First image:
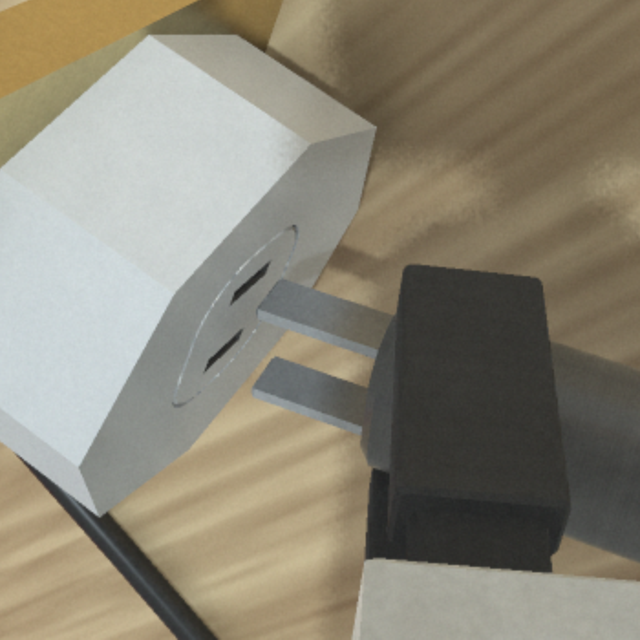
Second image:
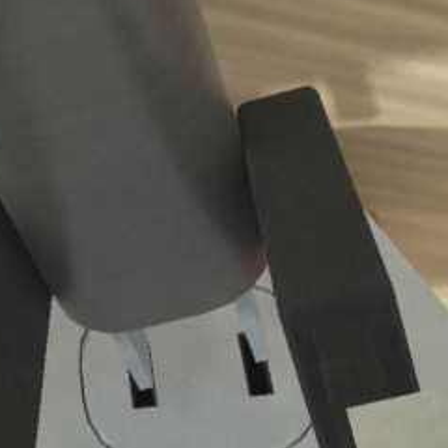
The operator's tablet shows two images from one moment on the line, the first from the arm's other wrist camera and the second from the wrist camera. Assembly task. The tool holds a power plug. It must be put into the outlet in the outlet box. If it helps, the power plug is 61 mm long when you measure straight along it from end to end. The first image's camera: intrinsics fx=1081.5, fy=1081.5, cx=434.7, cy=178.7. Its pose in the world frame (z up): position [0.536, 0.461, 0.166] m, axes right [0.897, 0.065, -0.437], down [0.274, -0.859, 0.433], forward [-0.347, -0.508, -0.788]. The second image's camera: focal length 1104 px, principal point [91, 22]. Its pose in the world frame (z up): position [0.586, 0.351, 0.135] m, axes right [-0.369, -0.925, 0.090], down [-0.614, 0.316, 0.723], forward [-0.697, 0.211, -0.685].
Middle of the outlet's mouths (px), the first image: [237, 317]
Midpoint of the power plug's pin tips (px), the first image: [264, 337]
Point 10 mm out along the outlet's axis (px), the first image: [303, 364]
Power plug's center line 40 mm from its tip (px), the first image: [582, 446]
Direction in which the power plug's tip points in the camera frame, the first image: [-0.94, -0.28, 0.19]
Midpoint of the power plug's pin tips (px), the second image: [201, 351]
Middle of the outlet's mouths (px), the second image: [198, 368]
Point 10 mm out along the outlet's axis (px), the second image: [201, 324]
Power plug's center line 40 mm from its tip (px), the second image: [90, 92]
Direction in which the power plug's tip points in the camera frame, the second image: [0.30, 0.73, 0.61]
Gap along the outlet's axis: 4.2 mm
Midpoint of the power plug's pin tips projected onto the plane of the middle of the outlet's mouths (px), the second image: [199, 368]
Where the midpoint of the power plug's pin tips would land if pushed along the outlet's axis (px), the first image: [236, 317]
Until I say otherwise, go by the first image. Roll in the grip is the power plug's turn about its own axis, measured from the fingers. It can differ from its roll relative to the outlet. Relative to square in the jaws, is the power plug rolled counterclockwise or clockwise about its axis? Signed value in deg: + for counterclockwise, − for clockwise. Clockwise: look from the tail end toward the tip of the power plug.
0
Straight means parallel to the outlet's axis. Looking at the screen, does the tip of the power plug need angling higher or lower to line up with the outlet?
Higher
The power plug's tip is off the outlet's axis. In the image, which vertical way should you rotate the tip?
Up
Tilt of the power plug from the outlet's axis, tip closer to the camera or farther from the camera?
Farther
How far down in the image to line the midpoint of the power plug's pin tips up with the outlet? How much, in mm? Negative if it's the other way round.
-0.1
